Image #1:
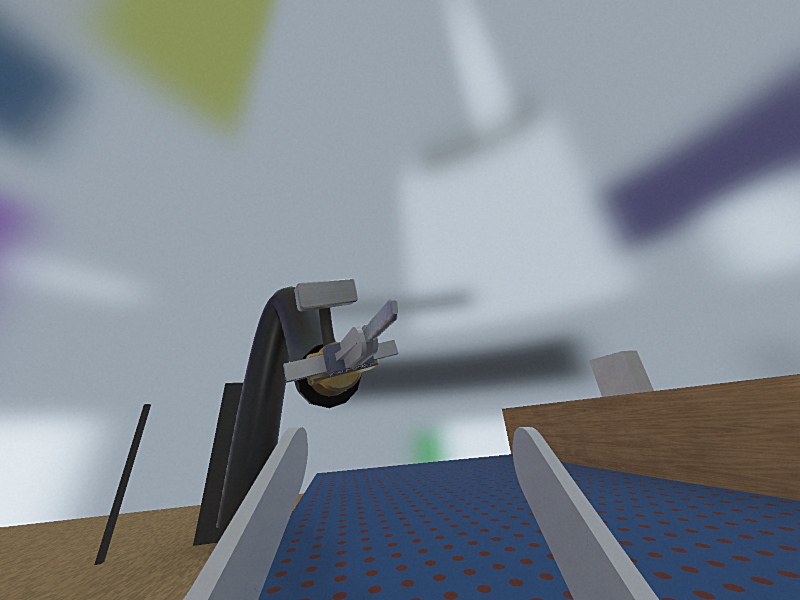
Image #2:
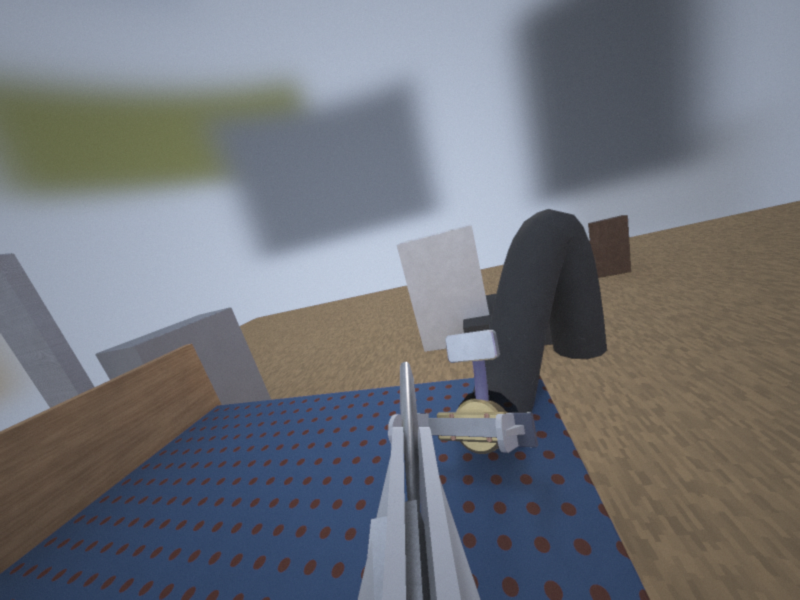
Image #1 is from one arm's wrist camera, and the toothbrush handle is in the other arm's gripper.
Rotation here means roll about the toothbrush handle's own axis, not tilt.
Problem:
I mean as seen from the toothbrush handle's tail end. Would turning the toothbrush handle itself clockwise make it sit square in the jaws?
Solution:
yes

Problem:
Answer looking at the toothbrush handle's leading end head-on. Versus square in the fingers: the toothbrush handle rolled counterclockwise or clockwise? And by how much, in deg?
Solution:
15° clockwise
